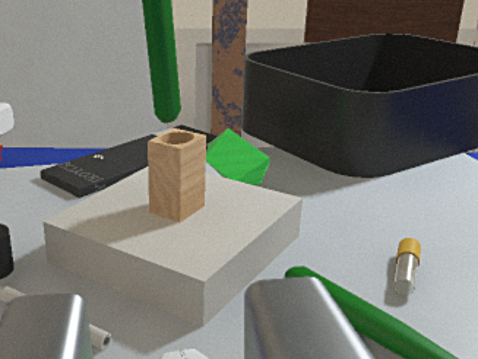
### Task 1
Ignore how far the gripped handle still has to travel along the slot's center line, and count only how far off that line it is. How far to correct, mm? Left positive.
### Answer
-4 mm
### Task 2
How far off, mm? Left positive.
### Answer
4 mm
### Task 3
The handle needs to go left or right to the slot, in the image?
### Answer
Right
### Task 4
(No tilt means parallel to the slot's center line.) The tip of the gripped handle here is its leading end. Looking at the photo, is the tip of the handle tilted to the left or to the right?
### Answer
To the right.
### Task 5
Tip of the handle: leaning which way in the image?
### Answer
Right
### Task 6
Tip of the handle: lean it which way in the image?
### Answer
Left
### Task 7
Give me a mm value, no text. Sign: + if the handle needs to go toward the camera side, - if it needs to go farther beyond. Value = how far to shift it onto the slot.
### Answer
-5
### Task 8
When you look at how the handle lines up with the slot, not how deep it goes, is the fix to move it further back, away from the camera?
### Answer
Yes
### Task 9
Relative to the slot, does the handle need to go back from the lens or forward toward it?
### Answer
Back from the lens, 5 mm.
